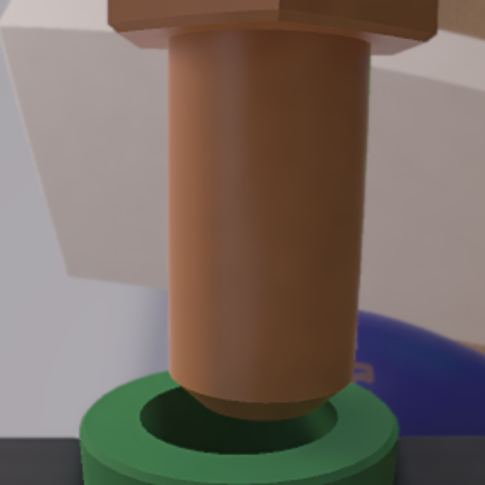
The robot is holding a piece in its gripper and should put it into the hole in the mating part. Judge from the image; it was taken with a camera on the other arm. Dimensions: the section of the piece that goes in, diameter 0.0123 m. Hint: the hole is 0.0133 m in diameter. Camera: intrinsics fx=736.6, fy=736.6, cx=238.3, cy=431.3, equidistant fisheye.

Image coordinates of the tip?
[260, 396]

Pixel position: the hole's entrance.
[238, 412]

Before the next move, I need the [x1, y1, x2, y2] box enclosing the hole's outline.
[139, 379, 337, 454]

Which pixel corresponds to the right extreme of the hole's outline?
[337, 412]

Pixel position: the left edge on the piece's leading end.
[199, 395]

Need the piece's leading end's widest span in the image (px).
122 px

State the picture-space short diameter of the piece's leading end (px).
45 px

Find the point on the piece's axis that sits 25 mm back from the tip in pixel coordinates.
[270, 14]

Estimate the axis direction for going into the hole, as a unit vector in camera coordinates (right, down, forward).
[0.00, 0.92, 0.40]

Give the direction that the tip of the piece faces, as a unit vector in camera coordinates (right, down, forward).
[-0.02, 0.91, 0.41]

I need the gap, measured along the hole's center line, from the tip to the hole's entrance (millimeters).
0.8 mm

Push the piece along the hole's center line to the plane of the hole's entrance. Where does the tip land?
[260, 407]

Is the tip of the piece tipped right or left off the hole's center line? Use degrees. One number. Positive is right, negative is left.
-1
